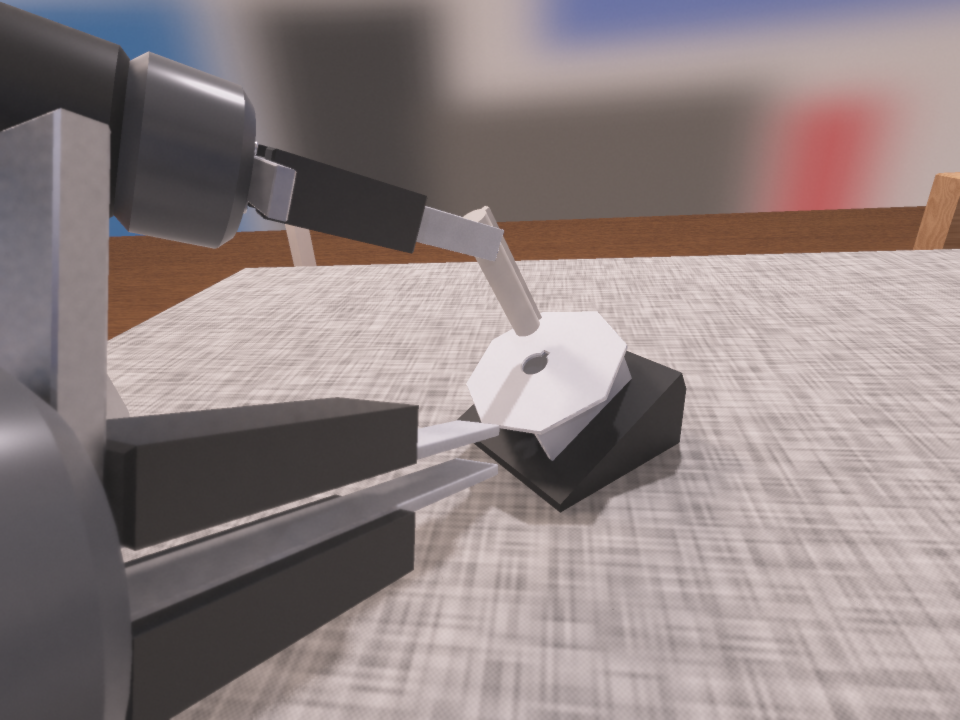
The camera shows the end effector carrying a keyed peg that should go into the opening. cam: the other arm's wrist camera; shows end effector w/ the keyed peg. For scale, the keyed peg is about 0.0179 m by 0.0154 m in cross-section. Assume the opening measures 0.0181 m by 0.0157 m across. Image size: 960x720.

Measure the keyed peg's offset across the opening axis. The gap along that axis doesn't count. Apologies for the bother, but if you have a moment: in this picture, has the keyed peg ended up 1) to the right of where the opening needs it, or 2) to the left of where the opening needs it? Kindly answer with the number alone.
1

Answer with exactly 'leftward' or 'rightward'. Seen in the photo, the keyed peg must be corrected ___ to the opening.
leftward

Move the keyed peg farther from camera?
No
